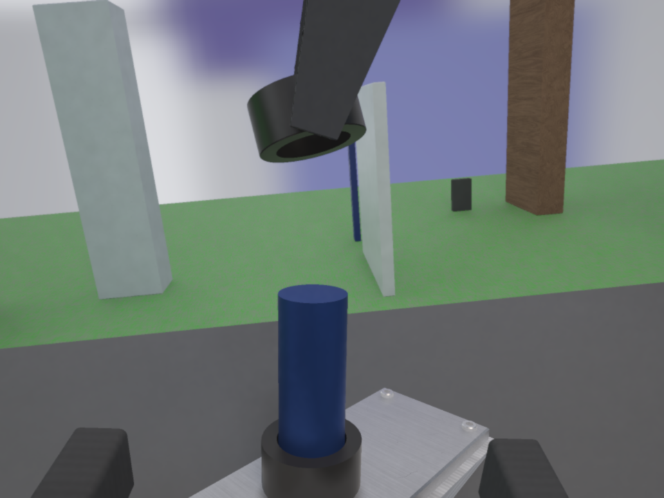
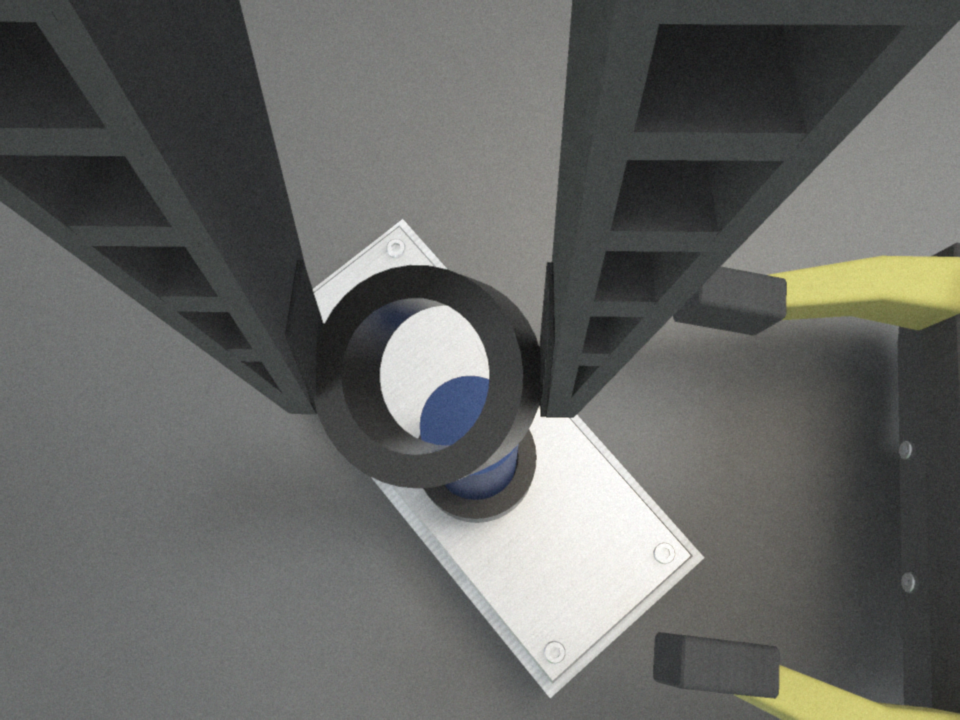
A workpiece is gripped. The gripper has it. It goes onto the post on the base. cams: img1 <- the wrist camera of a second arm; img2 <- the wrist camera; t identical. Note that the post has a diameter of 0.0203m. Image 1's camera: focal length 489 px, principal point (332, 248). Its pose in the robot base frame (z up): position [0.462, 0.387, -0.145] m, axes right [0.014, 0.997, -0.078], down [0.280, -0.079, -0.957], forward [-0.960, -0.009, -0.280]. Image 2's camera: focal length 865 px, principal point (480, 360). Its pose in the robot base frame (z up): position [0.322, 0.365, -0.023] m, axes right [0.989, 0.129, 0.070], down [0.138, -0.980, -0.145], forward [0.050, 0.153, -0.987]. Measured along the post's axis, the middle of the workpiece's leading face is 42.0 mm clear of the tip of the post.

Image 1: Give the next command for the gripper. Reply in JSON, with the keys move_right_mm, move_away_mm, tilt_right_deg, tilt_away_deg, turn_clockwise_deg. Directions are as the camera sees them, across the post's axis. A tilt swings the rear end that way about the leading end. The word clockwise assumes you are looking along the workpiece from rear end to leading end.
{"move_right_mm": 0.2, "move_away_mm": -2.4, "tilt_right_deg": 15, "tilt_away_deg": -13, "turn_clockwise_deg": 0}
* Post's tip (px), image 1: (313, 293)
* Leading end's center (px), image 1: (313, 145)
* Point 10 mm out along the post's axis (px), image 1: (313, 259)
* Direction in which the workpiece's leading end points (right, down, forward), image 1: [0.25, 0.97, -0.04]
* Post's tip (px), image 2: (470, 424)
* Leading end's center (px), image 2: (445, 375)
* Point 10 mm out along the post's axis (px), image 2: (468, 415)
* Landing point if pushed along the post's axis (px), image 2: (457, 424)
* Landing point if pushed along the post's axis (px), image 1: (312, 290)

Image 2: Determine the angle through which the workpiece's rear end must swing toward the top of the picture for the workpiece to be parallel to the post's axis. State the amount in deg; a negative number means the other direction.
13.4
